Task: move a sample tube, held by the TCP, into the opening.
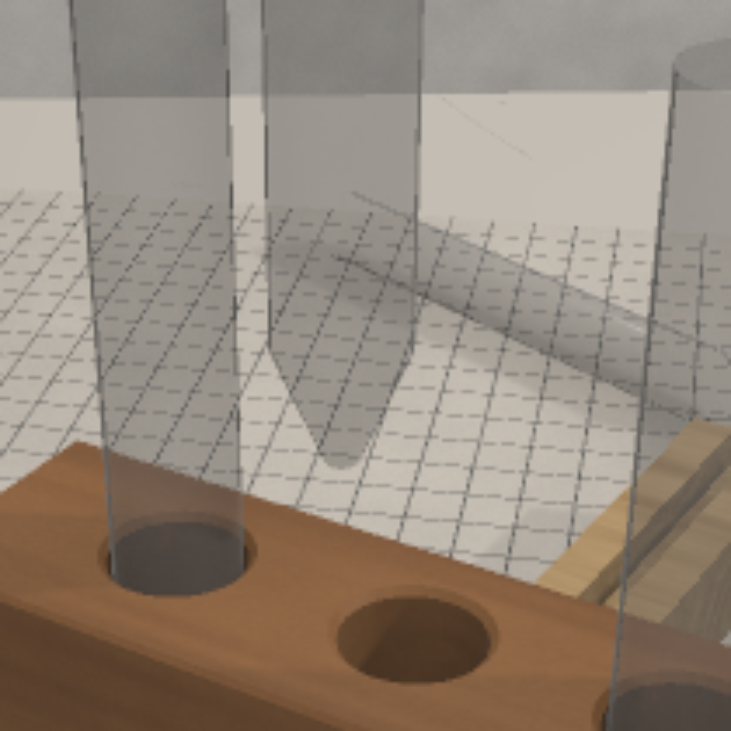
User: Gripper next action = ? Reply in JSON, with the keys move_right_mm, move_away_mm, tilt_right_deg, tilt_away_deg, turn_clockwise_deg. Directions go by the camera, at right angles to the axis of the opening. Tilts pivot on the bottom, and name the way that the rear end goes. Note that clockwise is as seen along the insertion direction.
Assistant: {"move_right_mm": 6.5, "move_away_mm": -9.0, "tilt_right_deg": 0, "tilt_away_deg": 0, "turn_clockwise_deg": 0}
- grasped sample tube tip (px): (341, 460)
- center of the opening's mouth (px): (413, 632)
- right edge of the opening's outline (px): (490, 634)
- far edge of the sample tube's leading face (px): (341, 451)
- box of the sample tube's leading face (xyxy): [323, 451, 358, 469]
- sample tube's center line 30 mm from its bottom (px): (342, 129)
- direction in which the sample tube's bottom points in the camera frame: [0.02, 0.84, 0.54]
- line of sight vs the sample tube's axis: 60 deg
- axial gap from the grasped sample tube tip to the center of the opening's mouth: 11.9 mm
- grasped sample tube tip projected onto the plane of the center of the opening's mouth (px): (340, 574)
